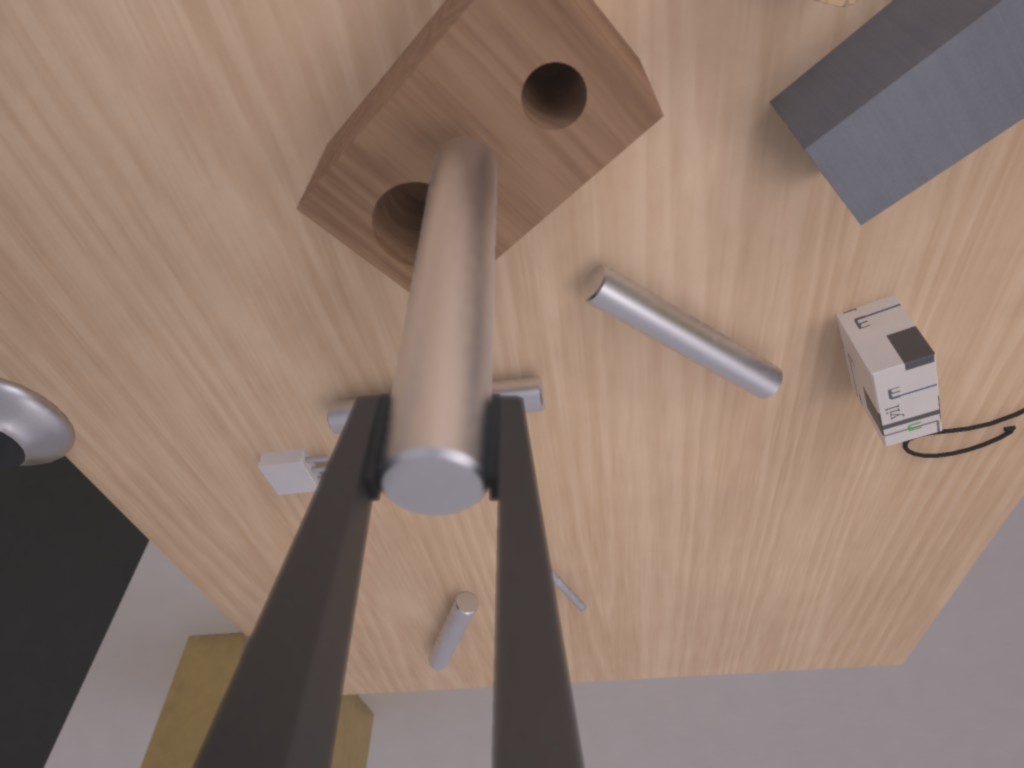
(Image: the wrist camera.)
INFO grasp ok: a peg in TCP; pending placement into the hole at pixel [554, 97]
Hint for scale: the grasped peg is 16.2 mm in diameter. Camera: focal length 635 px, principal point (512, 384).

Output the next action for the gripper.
Shift the peg 22.4 mm right and 12.7 mm toward the camera. Then guide it straight in.
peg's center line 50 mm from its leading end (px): (453, 283)
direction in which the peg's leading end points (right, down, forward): [0.00, -0.71, 0.70]
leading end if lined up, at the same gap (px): (556, 116)
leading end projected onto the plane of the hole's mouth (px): (467, 145)
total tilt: 1°
